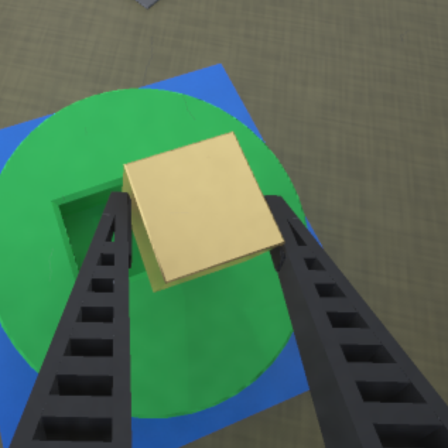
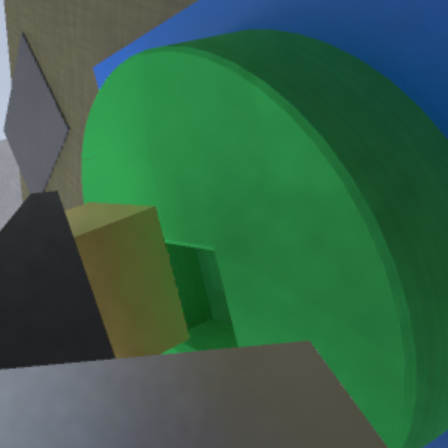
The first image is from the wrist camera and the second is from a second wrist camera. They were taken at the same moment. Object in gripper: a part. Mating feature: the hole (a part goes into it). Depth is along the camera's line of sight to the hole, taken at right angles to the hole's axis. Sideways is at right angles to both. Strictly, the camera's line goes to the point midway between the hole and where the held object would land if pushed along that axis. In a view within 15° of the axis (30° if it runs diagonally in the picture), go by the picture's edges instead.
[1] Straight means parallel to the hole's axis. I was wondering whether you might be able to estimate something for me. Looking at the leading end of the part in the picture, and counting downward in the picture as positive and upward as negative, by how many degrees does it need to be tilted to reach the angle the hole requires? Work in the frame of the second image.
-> +2°
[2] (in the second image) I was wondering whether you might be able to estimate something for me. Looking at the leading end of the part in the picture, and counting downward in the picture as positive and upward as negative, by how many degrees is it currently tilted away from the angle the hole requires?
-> -2°
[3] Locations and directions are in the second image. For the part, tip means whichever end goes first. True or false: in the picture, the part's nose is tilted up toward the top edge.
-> True
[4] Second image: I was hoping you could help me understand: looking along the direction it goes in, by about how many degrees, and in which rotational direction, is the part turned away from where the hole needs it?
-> 2° clockwise
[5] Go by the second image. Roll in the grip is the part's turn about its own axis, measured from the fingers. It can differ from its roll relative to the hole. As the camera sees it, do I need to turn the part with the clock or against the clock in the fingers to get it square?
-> with
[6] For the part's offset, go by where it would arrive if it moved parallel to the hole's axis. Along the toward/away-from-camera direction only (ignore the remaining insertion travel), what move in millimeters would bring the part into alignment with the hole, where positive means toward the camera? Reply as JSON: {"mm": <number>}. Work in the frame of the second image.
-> {"mm": -16.3}
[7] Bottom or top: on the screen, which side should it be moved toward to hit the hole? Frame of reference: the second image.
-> bottom
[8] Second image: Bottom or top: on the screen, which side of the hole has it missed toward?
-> top
